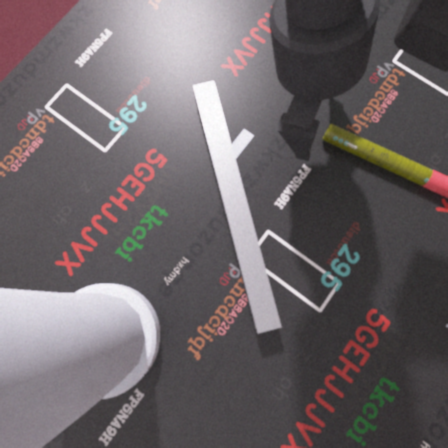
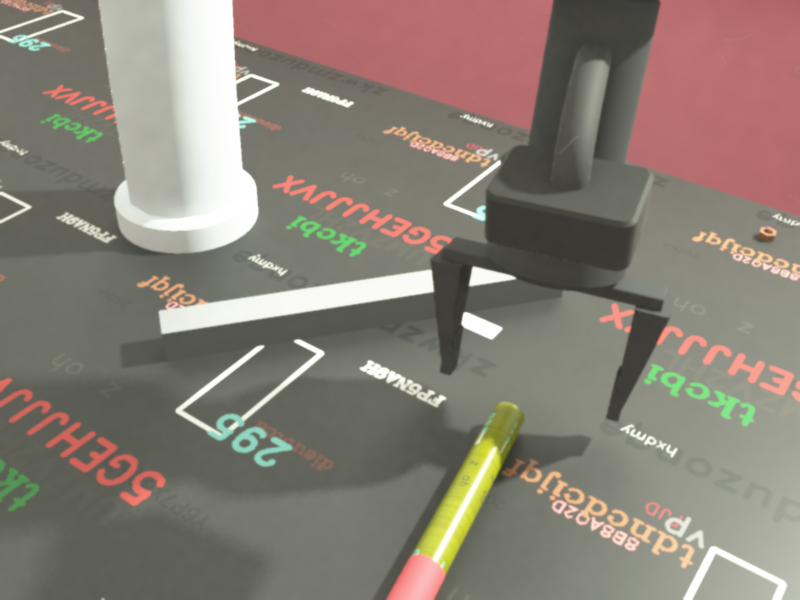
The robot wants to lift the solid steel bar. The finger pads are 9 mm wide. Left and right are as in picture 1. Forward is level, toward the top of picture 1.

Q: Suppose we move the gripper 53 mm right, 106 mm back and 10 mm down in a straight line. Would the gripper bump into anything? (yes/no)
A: yes
